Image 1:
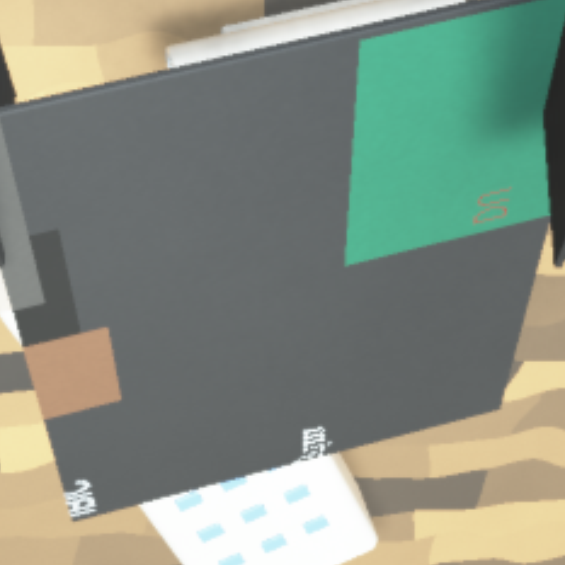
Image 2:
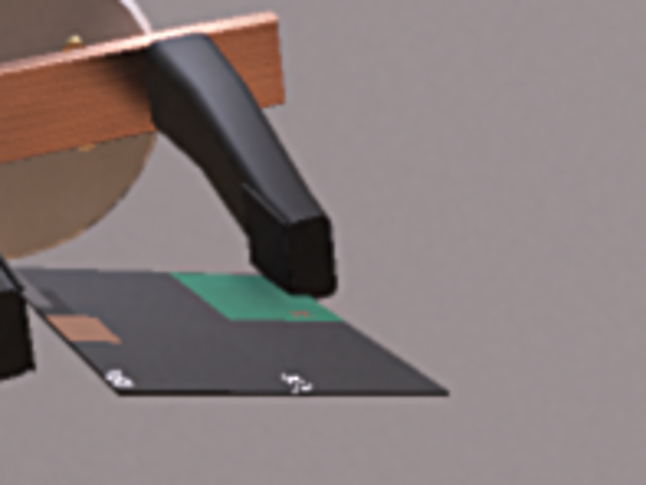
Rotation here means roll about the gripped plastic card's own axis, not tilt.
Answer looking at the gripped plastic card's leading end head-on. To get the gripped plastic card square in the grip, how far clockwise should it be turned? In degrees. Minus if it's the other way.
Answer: -16
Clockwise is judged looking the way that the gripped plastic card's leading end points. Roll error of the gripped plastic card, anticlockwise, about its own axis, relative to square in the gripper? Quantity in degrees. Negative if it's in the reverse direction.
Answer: 16
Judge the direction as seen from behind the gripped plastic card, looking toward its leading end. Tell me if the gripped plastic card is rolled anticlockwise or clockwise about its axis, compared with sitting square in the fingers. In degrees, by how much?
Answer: 16° anticlockwise
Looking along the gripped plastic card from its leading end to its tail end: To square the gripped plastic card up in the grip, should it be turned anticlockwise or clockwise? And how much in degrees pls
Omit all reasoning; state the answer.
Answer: 16° anticlockwise
